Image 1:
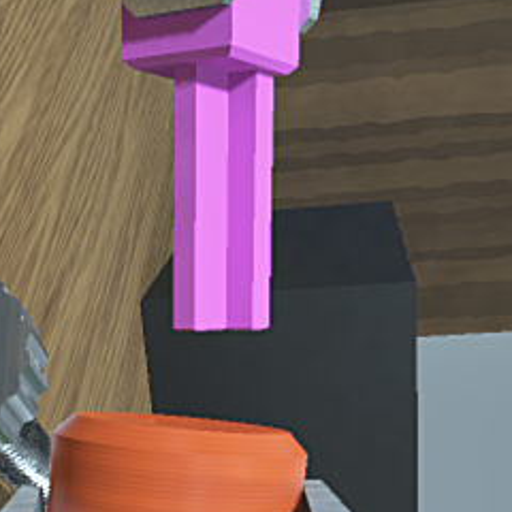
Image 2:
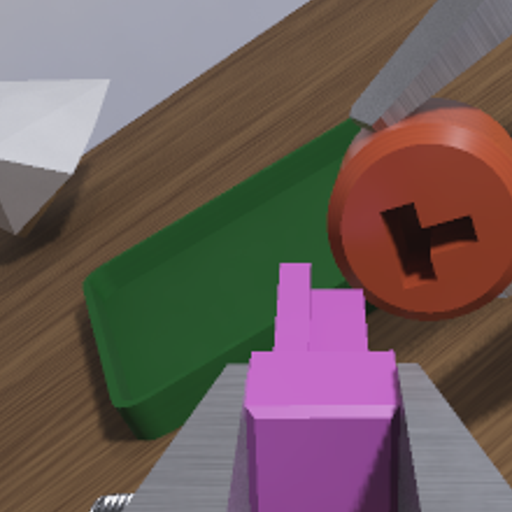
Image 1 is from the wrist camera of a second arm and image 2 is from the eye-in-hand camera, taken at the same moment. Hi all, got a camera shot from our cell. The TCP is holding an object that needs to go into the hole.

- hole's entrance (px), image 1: (169, 421)
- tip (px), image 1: (208, 329)
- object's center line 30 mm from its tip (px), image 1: (210, 92)
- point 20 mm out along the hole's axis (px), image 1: (184, 253)
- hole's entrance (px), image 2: (433, 239)
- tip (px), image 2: (322, 299)
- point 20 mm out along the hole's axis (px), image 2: (430, 287)
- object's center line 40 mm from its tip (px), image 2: (323, 441)
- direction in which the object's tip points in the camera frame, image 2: [-0.01, -0.47, 0.88]
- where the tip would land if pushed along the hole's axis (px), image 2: (330, 271)
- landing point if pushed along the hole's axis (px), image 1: (200, 417)
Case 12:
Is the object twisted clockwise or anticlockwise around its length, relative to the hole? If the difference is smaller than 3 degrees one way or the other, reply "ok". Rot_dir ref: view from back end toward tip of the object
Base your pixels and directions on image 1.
clockwise
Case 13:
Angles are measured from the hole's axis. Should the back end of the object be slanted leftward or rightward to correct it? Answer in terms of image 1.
It should be slanted rightward.
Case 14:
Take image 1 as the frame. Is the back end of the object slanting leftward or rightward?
It slants leftward.
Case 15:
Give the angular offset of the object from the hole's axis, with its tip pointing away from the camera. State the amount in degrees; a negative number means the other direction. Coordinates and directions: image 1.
4
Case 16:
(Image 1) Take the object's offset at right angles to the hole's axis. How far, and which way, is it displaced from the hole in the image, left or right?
3.9 mm right
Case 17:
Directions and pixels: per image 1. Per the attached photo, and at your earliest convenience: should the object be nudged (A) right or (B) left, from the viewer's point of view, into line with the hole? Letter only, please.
B
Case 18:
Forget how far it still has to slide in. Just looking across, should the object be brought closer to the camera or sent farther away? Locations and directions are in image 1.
closer
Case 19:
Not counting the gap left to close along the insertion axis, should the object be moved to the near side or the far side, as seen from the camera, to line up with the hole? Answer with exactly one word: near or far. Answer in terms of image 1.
near
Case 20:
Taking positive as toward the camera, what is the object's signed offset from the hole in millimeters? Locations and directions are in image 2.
-7.7 mm
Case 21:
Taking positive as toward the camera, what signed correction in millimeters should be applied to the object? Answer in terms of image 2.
+7.7 mm
